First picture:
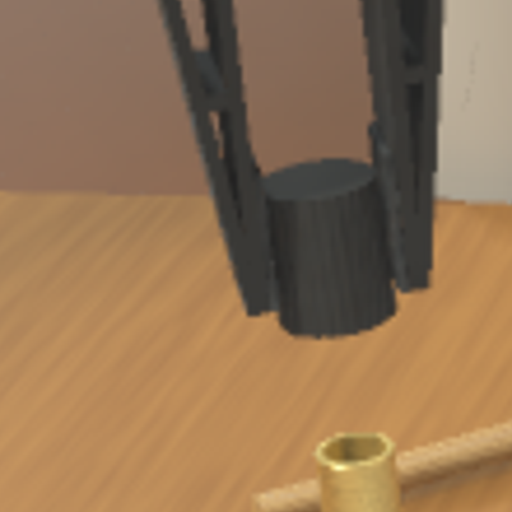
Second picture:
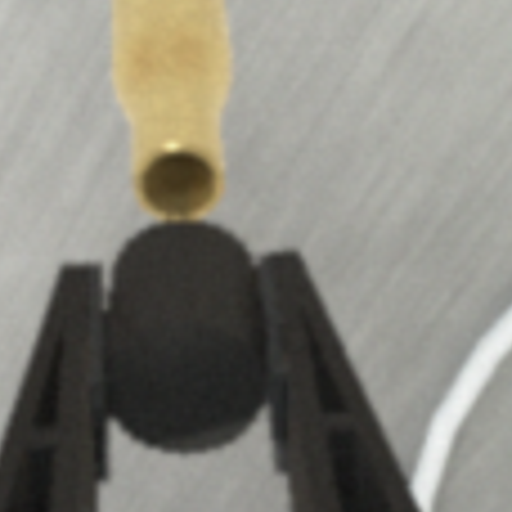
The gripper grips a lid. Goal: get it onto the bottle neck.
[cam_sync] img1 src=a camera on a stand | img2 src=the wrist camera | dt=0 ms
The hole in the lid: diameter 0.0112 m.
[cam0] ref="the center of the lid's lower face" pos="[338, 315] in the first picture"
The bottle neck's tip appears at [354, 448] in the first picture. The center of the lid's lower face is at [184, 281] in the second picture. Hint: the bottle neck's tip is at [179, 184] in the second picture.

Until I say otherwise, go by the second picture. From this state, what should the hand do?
It's lined up and straight, so guide it straight on.
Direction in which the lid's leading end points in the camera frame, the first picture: [0.09, 0.90, 0.43]
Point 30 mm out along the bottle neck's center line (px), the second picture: [188, 341]
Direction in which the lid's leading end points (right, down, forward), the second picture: [0.01, -0.53, 0.85]
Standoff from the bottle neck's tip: 19 mm
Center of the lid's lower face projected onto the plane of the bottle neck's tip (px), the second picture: [178, 185]
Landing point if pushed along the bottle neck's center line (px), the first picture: [354, 449]
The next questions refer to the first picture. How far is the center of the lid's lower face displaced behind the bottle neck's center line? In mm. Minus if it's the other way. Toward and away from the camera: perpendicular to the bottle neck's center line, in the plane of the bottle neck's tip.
0
